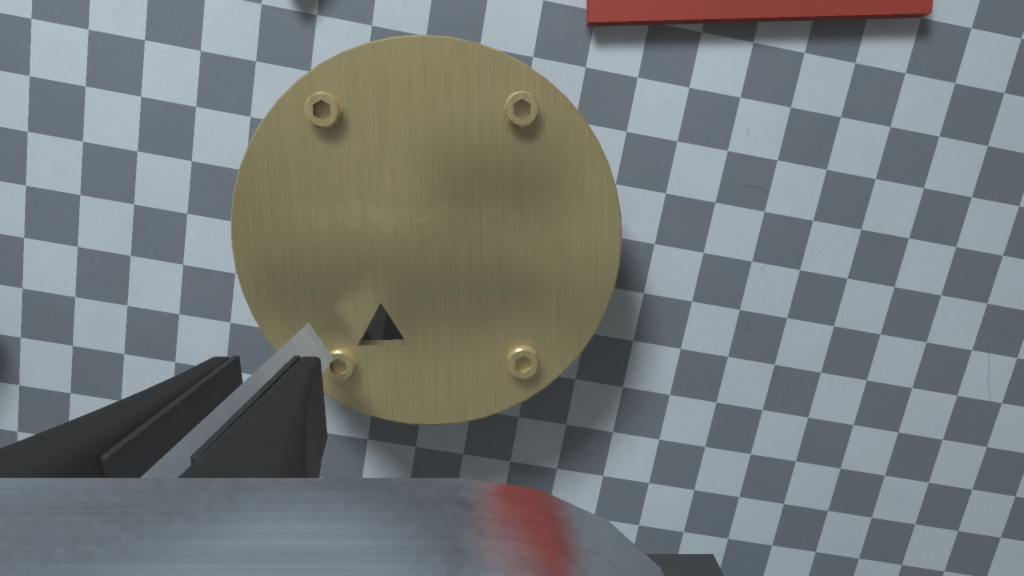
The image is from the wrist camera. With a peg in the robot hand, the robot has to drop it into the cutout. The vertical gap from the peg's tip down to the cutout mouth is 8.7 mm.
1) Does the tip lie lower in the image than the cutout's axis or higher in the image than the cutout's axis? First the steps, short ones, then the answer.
Tip at (310, 347), cutout at (382, 331)
Gap along the axis ≈ 8.7 mm
Pushed straight in, it lands at (324, 335)
Its miss has a component of 4.1 px down in the image
Scale that way ≈ 4.71 px/mm
Offset = 4.1 / 4.71 = 0.9 mm
=> Lower
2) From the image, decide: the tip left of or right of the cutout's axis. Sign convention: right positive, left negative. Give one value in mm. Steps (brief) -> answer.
Tip at (310, 347), cutout at (382, 331)
Gap along the axis ≈ 8.7 mm
Pushed straight in, it lands at (324, 335)
Its miss has a component of 58.2 px left
Scale that way ≈ 4.88 px/mm
Offset = 58.2 / 4.88 = 11.9 mm
=> -11.9
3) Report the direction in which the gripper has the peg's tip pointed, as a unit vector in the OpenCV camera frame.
[-0.06, -0.21, 0.98]
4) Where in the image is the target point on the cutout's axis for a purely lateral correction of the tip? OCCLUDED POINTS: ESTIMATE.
(372, 342)
